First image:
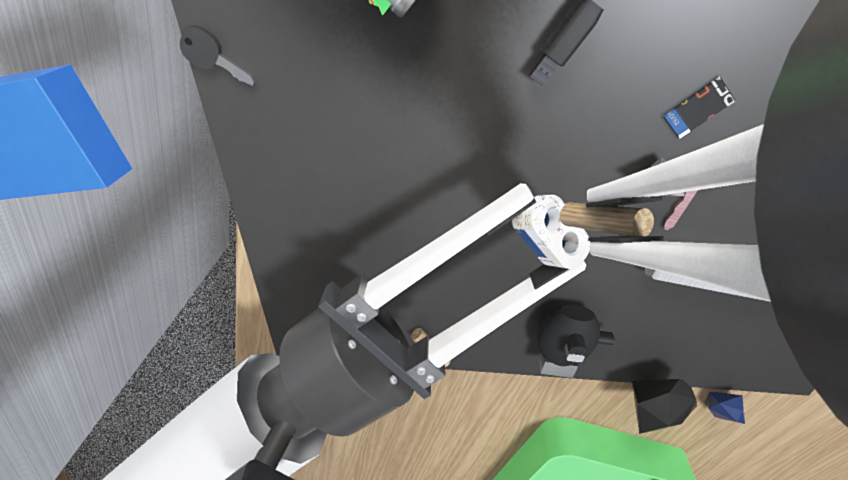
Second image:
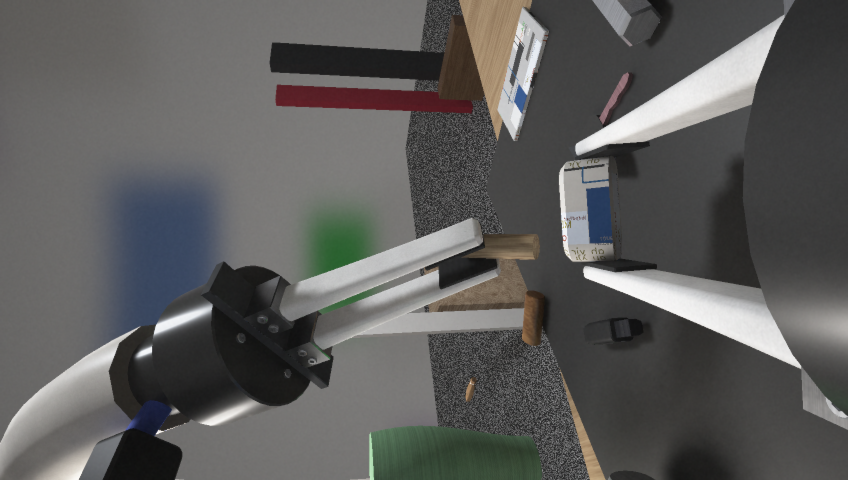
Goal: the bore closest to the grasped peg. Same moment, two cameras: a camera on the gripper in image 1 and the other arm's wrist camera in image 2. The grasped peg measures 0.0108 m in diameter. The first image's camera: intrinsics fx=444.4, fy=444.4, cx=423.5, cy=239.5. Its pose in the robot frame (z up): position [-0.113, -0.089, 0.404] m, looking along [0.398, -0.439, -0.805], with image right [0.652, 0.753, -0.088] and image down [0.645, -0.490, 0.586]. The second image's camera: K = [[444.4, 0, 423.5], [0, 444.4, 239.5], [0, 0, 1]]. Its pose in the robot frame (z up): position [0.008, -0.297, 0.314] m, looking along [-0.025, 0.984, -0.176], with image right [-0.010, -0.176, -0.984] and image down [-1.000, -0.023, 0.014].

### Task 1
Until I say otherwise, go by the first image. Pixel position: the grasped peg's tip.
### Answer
[569, 214]

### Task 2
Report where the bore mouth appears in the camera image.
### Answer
[554, 220]

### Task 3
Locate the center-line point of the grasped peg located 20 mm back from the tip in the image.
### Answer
[604, 218]

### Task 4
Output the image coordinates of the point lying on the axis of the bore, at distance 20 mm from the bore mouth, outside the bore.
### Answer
[586, 221]

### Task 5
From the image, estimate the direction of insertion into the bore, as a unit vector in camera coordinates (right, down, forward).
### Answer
[-0.41, -0.06, 0.91]

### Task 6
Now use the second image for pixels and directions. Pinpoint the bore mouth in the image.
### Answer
[567, 234]

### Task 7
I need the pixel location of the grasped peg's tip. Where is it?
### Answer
[536, 246]

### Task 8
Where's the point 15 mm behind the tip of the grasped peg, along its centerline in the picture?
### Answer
[502, 246]

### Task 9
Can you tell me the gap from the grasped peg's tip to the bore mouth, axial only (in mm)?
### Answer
13.3

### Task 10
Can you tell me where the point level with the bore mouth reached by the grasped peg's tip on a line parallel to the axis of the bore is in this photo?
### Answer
[568, 245]

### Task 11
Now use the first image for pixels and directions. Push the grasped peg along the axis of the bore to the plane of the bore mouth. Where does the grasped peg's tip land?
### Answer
[548, 214]

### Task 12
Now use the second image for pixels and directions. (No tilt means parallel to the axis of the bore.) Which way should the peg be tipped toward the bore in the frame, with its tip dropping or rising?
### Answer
rising

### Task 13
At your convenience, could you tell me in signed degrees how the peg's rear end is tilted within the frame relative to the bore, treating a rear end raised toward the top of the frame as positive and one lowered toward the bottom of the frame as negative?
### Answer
+3°

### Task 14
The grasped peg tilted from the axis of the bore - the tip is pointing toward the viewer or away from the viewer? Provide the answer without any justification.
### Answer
Away

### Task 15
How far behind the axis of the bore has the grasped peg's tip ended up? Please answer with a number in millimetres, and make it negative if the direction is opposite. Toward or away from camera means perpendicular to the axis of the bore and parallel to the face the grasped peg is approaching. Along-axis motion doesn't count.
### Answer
-0.3
